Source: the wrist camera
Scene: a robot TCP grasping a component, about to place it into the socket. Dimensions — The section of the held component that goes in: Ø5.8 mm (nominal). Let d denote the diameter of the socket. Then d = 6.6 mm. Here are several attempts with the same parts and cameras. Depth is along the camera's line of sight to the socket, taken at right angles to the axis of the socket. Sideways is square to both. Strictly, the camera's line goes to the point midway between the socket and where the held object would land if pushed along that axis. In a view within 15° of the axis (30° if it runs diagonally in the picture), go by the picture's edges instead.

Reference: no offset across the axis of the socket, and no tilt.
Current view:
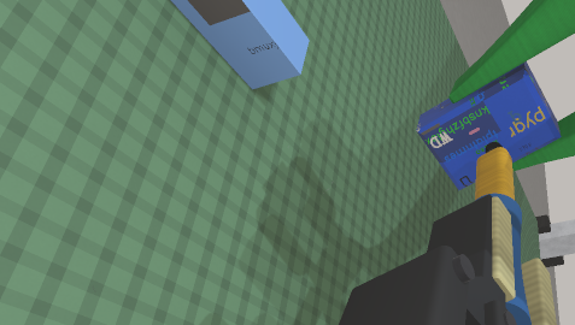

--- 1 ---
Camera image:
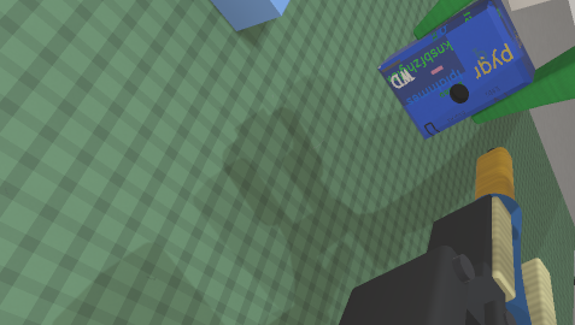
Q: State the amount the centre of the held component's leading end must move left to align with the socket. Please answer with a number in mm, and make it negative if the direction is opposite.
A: +18.7
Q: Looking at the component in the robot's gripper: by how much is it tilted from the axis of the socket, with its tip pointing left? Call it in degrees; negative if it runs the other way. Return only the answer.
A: +8
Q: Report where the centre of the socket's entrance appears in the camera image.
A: (459,93)

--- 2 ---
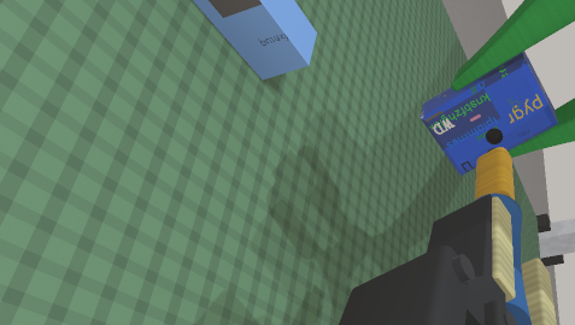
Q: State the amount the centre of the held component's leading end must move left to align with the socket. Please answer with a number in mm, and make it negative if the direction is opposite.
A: -0.1
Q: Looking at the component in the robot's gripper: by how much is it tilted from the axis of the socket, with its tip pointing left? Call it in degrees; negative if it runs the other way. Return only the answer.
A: 0
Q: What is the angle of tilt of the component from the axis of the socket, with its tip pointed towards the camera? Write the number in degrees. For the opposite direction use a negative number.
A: 0
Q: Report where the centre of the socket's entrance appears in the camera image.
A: (494,136)

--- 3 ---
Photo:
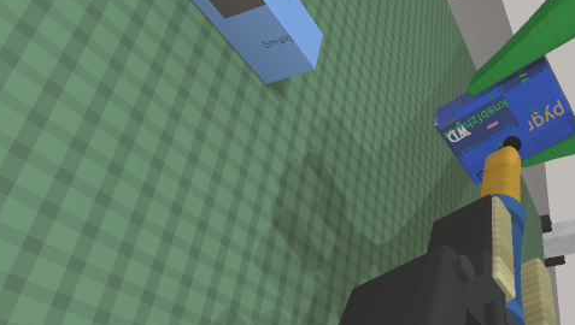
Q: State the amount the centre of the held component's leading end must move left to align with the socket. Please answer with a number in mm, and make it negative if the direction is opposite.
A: -3.2
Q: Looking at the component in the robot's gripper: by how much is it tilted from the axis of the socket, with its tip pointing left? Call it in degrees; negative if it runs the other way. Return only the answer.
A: -3
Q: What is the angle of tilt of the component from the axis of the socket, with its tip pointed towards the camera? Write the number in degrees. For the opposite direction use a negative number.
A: +1
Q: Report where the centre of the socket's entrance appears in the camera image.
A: (512,144)

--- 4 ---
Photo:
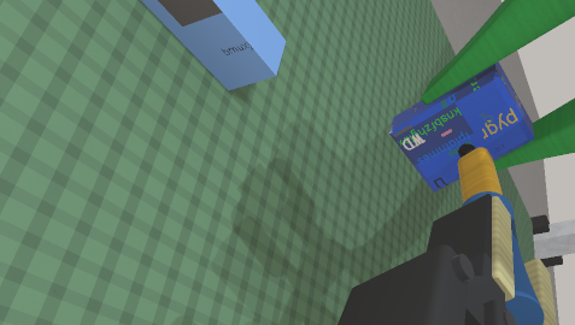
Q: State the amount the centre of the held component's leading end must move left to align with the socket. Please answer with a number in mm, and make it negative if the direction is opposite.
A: +2.4
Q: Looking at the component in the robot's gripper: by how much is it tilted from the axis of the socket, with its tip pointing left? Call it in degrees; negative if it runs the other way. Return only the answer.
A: +7
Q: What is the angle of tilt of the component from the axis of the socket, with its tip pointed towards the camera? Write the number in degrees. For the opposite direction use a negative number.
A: -2
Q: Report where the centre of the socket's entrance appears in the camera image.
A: (467,152)

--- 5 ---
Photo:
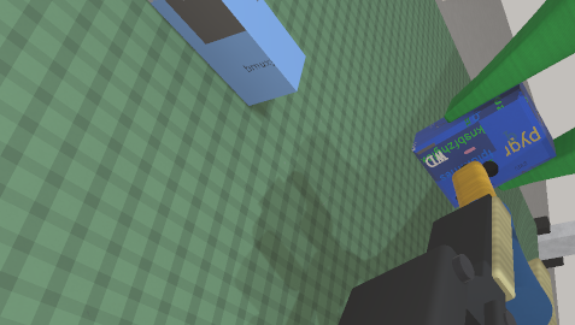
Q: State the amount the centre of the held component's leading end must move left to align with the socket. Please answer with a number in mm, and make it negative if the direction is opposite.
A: -7.9
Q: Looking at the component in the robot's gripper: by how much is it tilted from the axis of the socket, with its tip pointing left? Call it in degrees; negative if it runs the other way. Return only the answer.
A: +10
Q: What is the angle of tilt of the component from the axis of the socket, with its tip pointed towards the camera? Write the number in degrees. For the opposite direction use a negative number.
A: -6
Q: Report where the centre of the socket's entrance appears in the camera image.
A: (489,169)

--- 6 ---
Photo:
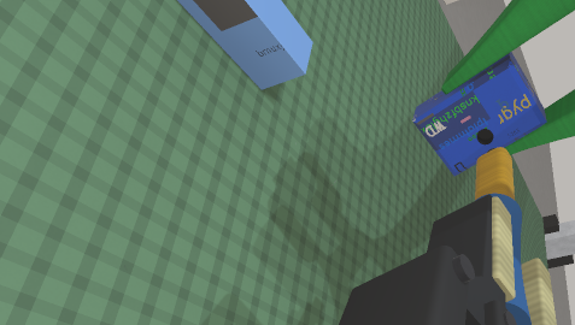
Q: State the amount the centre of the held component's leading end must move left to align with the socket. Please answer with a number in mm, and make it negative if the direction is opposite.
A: +3.4
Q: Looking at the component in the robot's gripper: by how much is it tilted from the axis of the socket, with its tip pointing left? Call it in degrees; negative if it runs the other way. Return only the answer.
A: 0
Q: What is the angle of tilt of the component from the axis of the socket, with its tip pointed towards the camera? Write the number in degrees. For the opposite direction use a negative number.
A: 0
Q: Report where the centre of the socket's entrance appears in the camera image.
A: (485,136)

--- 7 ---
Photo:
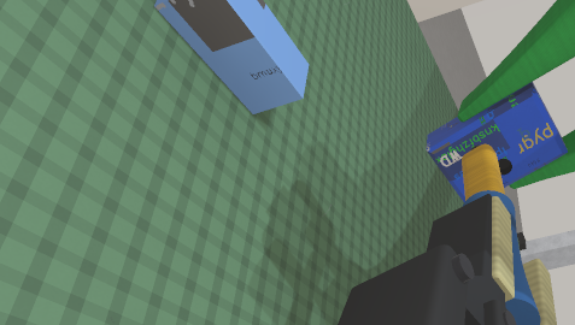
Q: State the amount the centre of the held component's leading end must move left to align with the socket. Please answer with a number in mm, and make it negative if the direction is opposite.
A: -8.2
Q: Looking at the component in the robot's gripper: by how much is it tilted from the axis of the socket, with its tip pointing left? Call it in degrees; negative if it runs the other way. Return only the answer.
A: +1
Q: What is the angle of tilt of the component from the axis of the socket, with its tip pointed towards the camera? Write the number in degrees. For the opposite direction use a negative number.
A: +3
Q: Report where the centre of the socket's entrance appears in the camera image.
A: (503,166)
